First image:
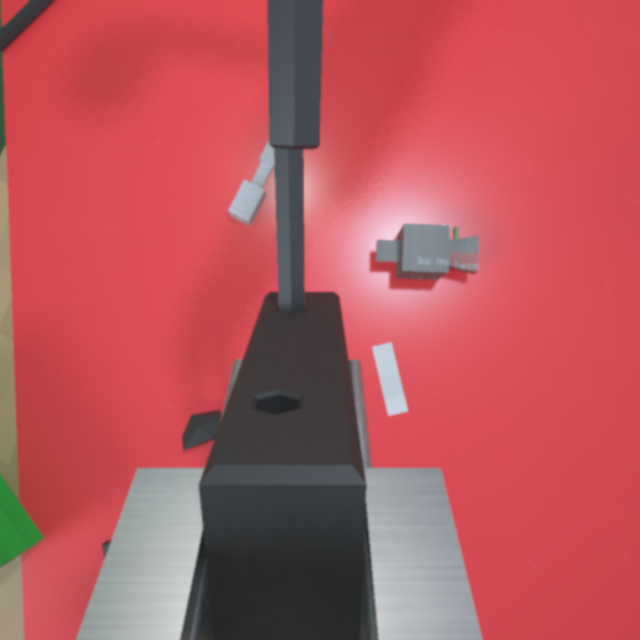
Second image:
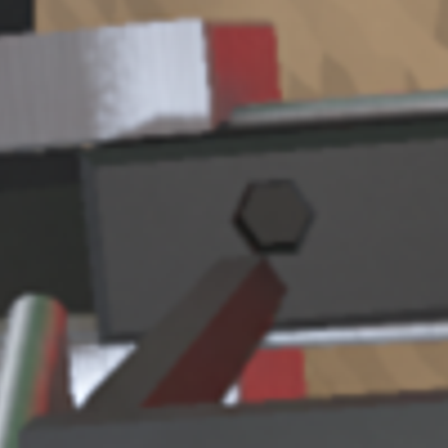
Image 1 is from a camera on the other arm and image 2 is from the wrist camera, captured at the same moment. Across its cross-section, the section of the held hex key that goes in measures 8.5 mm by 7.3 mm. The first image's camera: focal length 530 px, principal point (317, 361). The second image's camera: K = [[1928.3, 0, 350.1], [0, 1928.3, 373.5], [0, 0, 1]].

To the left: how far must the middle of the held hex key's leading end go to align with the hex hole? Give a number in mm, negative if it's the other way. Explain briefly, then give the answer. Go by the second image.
Leading end at (246, 292), hex hole at (273, 218)
Gap along the axis ≈ 42.8 mm
Pushed straight in, it lands at (264, 251)
Its miss has a component of 9.5 px to the left
Scale that way ≈ 8.3 px/mm
Offset = 9.5 / 8.3 = 1.1 mm
=> -1.1
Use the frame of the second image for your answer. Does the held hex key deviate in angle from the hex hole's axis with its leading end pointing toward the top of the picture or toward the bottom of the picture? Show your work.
Leading end at (246, 292)
50 mm back along its center line: (170, 391)
If it were straight, that would be at (212, 370)
The difference has a component of 20.9 px toward the bottom of the picture
At about 13.49 px/mm, that's 20.9 / 13.49 = 1.5 mm
Its tail end leans asin(1.5 / 50) = 2° that way, so its leading end points toward the top of the picture
=> Up
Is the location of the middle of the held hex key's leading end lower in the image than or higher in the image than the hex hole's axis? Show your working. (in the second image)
Leading end at (246, 292), hex hole at (273, 218)
Gap along the axis ≈ 42.8 mm
Pushed straight in, it lands at (264, 251)
Its miss has a component of 33.6 px toward the bottom of the picture
Scale that way ≈ 8.29 px/mm
Offset = 33.6 / 8.29 = 4.1 mm
=> Lower
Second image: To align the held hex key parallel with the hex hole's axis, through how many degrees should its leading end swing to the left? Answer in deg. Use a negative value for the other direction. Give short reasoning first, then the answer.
Leading end at (246, 292)
50 mm back along its center line: (170, 391)
If it were straight, that would be at (212, 370)
The difference has a component of 42.9 px to the left
At about 13.67 px/mm, that's 42.9 / 13.67 = 3.1 mm
Its tail end leans asin(3.1 / 50) = 4° that way, so its leading end points to the right
=> 4
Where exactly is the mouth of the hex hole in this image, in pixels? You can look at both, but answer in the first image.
(277, 401)
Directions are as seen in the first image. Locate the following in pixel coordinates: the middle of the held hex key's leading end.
(294, 147)
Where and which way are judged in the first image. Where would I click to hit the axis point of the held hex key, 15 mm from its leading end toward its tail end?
(295, 29)
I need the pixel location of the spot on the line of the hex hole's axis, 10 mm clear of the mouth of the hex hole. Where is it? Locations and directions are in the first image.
(275, 350)
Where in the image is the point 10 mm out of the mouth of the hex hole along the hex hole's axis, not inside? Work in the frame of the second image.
(270, 224)
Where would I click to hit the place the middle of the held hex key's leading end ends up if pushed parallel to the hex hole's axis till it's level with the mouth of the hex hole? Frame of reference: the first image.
(298, 405)
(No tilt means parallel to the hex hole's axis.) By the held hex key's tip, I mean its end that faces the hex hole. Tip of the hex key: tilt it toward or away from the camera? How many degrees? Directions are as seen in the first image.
Toward, 4°
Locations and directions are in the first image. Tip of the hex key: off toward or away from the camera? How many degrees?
Away, 4°
